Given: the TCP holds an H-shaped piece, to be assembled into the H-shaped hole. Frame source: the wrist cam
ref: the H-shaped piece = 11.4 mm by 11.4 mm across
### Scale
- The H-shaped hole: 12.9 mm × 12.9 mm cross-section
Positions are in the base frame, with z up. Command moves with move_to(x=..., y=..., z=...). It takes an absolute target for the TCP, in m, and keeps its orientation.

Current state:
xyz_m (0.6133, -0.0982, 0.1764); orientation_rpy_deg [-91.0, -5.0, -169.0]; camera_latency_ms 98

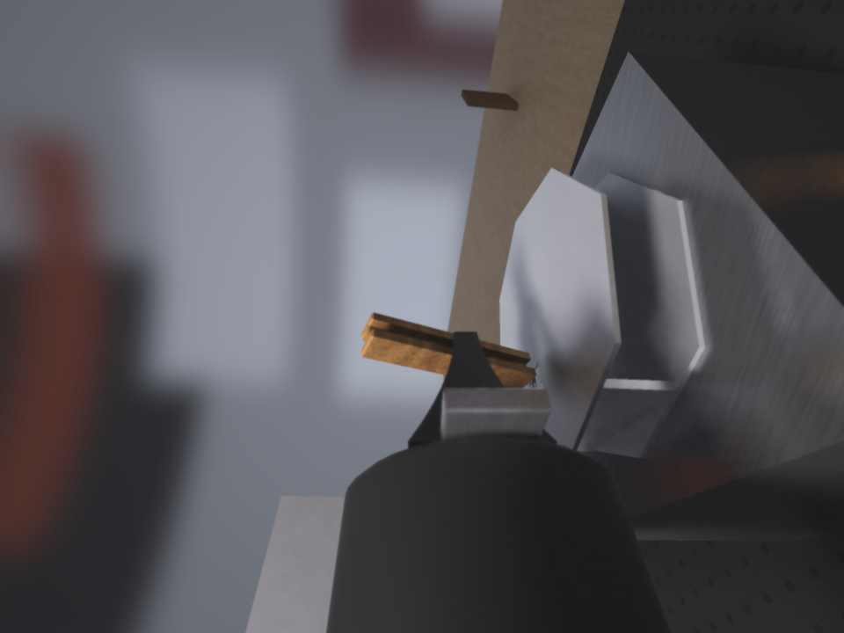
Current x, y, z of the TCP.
(0.6133, -0.0982, 0.1764)
